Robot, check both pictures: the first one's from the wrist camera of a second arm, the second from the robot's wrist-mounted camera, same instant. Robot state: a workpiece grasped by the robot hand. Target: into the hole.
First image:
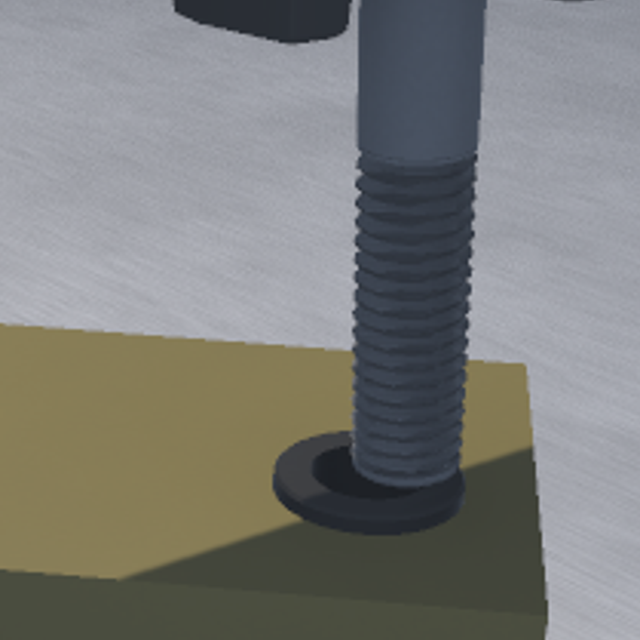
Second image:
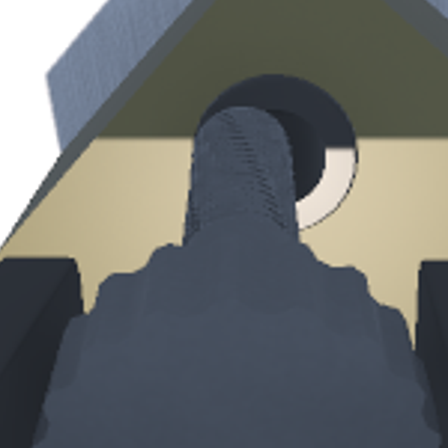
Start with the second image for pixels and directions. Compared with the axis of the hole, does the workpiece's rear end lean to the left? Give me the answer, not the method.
no
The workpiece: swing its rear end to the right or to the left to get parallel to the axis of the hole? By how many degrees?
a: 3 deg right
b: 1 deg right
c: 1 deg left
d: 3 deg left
d
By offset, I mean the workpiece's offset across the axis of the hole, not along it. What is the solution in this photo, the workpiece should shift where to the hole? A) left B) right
B
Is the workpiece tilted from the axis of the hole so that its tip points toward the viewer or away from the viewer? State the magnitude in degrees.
1 deg toward
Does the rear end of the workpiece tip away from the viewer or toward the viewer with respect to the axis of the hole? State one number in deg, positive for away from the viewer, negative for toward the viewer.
+1
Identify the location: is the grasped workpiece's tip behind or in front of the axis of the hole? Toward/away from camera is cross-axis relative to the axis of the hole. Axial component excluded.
in front
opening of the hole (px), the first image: (369, 471)
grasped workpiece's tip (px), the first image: (405, 463)
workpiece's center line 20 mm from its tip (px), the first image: (412, 283)
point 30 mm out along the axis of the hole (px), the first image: (394, 192)
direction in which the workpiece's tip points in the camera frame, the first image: [0.02, 0.83, 0.55]
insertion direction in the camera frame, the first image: [-0.04, 0.84, 0.54]
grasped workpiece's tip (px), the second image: (242, 150)
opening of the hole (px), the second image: (274, 158)
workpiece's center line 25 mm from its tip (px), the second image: (241, 233)
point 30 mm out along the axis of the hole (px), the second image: (264, 255)
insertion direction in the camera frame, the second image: [0.00, -0.28, 0.96]
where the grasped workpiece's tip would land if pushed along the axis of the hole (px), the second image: (242, 149)
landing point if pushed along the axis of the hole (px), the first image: (405, 467)
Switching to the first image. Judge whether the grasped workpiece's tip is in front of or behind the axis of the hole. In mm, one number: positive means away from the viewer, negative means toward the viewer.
+1.7
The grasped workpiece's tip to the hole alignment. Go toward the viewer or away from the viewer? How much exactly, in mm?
1.7 mm toward
